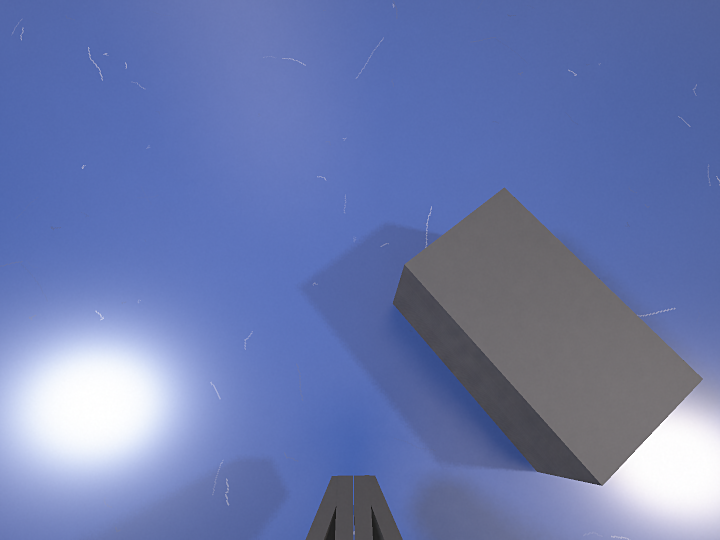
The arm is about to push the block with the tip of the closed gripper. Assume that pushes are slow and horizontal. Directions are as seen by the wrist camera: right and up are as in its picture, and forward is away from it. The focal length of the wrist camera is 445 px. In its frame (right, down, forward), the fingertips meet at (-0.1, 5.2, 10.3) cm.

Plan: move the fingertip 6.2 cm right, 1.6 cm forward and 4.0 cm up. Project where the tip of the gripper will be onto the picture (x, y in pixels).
(589, 314)

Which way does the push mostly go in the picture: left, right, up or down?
right

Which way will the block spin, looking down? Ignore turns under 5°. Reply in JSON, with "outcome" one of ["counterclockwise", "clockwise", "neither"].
{"outcome": "counterclockwise"}

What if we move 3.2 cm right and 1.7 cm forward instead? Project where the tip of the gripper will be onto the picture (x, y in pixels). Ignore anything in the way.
(474, 463)

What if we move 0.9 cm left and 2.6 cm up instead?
(314, 384)
